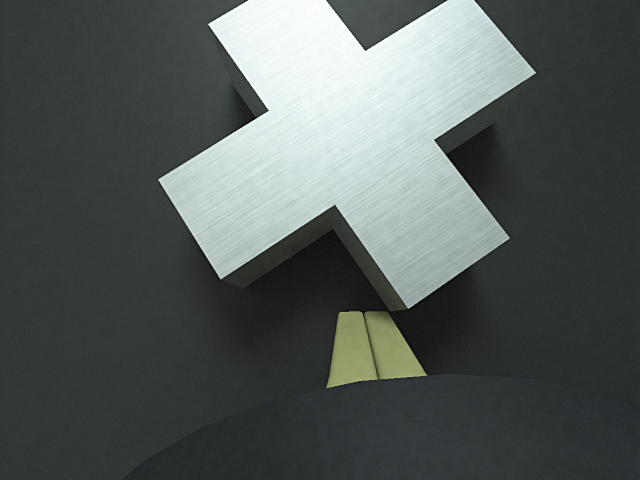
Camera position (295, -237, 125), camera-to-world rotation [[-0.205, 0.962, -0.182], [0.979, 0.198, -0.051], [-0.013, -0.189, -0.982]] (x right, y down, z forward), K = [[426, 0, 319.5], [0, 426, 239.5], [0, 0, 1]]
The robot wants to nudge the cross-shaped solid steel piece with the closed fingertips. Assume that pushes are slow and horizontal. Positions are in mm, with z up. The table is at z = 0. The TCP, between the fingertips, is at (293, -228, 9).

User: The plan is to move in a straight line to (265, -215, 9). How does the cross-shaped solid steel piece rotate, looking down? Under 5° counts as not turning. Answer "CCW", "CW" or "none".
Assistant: CCW

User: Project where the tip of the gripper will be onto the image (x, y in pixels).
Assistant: (424, 230)

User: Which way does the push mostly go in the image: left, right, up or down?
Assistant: up

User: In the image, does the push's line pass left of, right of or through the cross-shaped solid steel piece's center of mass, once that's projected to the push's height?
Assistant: Right of it

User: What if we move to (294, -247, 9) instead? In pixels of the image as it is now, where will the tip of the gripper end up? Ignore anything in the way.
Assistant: (290, 309)

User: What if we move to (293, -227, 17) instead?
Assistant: (368, 322)

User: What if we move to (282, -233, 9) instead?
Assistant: (352, 276)
